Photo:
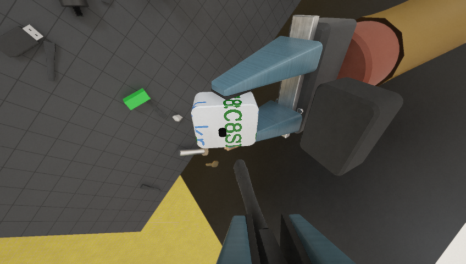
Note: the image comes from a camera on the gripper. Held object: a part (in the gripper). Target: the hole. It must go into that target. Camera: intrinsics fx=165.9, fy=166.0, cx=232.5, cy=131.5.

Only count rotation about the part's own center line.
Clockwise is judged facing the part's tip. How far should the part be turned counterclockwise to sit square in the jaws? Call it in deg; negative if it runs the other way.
-21
